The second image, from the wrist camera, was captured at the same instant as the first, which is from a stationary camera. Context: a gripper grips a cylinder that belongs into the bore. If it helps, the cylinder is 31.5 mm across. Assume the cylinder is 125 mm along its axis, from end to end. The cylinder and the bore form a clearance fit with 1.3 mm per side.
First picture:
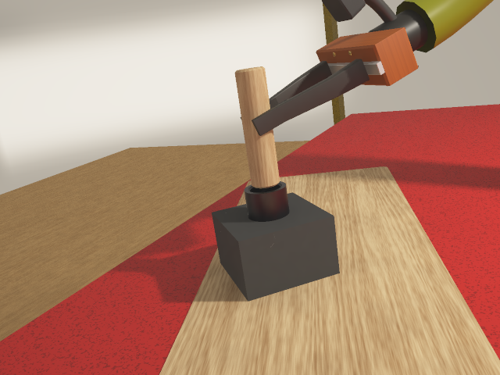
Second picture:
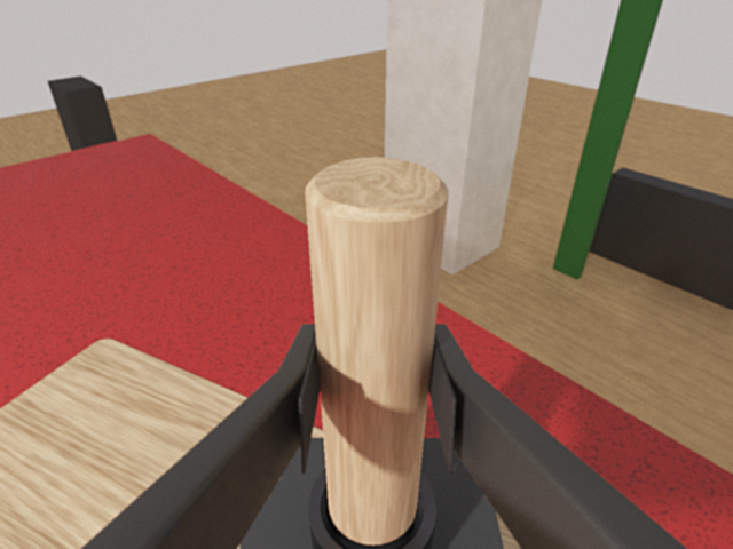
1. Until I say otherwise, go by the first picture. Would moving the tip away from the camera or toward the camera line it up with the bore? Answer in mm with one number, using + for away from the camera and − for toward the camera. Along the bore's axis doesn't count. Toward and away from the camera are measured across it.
-0.7
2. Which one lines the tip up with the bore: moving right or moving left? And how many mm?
Left, 1.3 mm
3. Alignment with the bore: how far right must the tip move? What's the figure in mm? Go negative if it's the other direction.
-1.3
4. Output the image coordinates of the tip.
(265, 184)
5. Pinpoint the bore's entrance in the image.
(264, 187)
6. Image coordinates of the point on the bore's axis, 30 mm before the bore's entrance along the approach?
(261, 160)
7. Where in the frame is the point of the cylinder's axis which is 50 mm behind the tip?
(259, 140)
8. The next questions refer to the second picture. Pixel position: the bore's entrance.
(372, 503)
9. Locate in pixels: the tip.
(372, 503)
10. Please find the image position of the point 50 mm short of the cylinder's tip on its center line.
(373, 410)
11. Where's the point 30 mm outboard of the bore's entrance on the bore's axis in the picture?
(372, 452)
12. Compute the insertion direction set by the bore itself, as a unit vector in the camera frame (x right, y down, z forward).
[0.00, 0.83, 0.56]
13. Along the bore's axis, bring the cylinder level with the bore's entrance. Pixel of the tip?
(372, 507)
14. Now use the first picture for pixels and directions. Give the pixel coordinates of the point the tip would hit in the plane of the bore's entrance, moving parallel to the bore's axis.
(266, 186)
